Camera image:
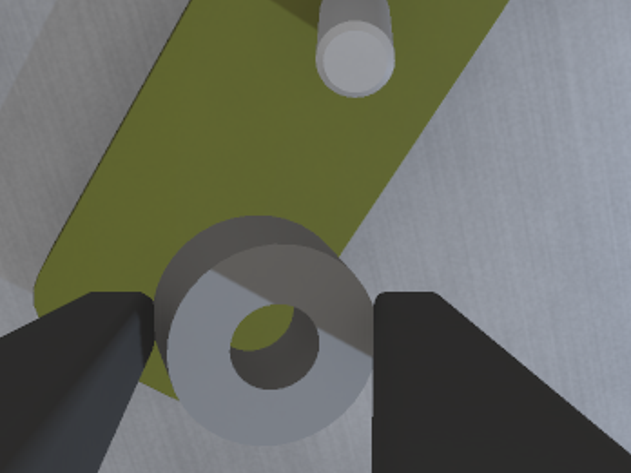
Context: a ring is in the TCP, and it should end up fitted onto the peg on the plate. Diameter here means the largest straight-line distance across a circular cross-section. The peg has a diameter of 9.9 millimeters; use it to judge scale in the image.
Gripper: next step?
Tilt the ring's tail end 15° left and 9° to the far side, pivoting on its leading end. Shift the ring 10.0 mm right and 27.6 mm to the near side. Then push it straight on.
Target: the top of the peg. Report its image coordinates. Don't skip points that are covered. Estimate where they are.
(355, 61)
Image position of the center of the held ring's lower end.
(252, 310)
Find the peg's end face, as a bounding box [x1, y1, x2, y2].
[323, 30, 387, 92]
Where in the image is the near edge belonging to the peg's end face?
(358, 30)
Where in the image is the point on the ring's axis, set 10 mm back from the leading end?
(270, 339)
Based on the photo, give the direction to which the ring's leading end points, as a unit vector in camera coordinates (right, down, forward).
[-0.30, -0.29, 0.91]
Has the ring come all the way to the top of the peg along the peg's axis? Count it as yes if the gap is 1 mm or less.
No
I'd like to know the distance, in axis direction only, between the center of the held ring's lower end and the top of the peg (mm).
16.2 mm
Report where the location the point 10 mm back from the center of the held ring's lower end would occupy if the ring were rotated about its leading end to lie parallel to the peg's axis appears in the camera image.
(246, 351)
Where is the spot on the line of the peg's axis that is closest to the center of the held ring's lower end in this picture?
(355, 103)
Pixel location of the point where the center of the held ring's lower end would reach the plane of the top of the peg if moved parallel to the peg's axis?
(260, 254)
